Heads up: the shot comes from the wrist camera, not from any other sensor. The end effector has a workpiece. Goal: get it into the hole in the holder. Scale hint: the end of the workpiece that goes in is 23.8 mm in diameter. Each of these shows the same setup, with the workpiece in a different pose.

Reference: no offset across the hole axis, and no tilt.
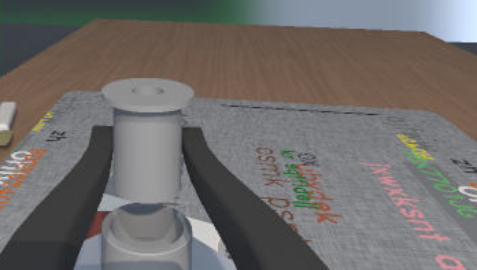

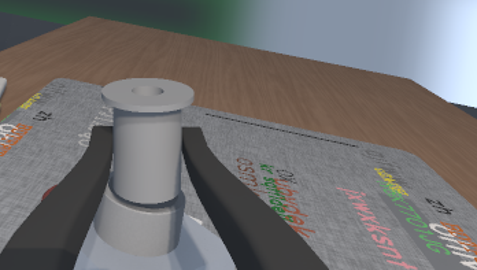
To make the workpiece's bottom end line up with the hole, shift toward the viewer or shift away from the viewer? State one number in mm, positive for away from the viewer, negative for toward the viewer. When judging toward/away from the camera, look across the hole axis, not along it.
8

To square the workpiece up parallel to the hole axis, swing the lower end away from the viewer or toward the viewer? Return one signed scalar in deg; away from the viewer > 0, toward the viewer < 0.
-2

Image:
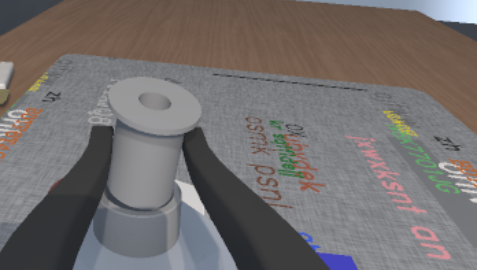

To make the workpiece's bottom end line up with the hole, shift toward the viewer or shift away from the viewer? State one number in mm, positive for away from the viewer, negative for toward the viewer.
3

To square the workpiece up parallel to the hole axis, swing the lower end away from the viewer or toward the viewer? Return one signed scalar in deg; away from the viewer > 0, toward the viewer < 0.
-8

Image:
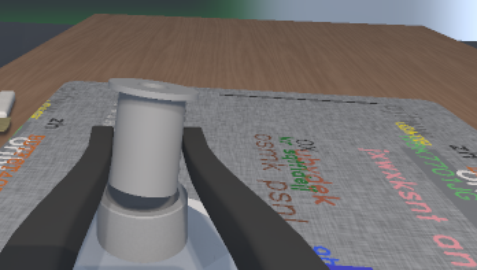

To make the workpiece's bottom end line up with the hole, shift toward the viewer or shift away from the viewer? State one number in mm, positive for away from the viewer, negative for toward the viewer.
3

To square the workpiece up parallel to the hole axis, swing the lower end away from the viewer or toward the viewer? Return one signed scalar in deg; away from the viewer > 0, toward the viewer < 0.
9

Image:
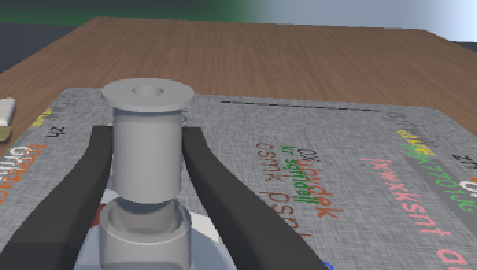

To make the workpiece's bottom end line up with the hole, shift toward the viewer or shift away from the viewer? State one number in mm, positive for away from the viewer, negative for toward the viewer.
-2

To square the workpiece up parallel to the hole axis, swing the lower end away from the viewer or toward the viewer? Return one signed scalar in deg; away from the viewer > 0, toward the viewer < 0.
0

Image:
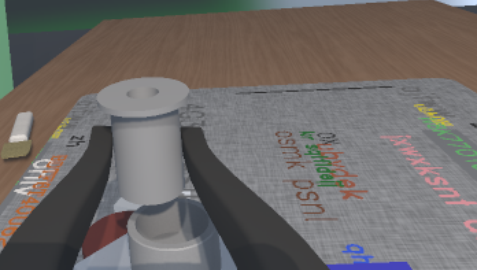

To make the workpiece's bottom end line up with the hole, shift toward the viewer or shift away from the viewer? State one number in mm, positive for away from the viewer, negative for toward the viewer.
0

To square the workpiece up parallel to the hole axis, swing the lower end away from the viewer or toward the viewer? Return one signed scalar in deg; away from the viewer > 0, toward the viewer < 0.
-2

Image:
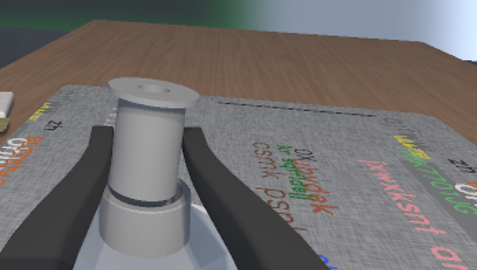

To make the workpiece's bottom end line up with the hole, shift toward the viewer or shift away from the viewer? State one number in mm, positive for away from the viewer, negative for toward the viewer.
2

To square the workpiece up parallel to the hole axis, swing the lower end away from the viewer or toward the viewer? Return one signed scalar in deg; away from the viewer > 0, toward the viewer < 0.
3

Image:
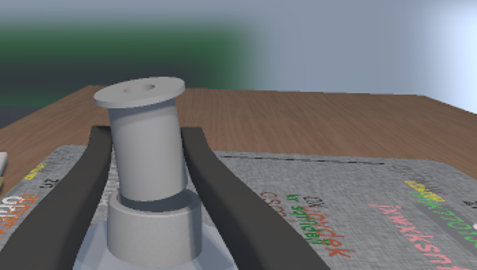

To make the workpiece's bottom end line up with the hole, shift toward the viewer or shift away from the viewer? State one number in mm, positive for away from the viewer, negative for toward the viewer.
-4

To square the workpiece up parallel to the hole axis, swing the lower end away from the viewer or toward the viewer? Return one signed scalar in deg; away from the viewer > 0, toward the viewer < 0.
-6
